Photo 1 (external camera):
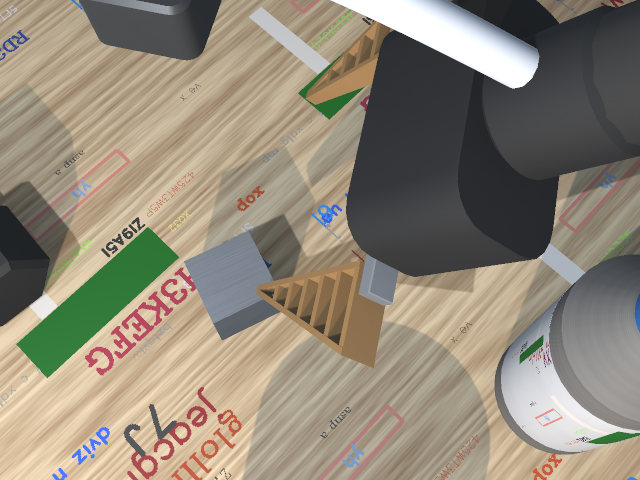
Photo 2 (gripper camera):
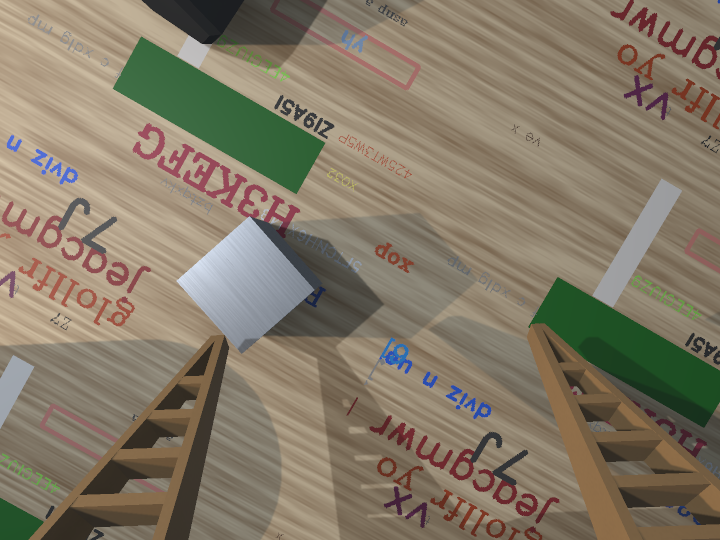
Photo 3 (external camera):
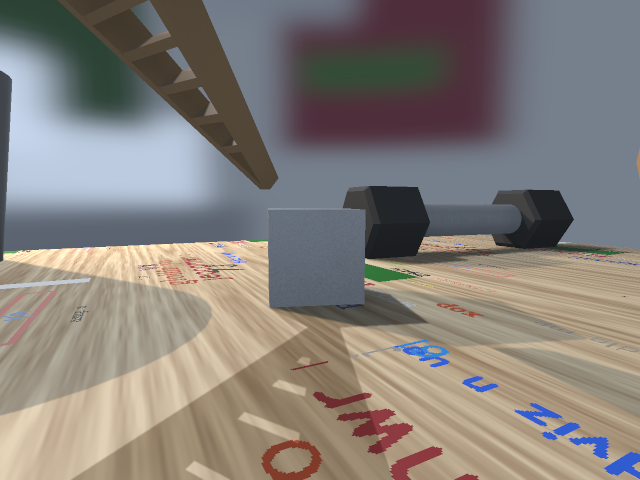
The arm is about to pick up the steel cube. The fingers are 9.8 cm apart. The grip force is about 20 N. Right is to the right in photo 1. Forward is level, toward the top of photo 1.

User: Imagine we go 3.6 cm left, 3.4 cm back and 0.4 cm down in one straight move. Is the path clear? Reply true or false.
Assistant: true
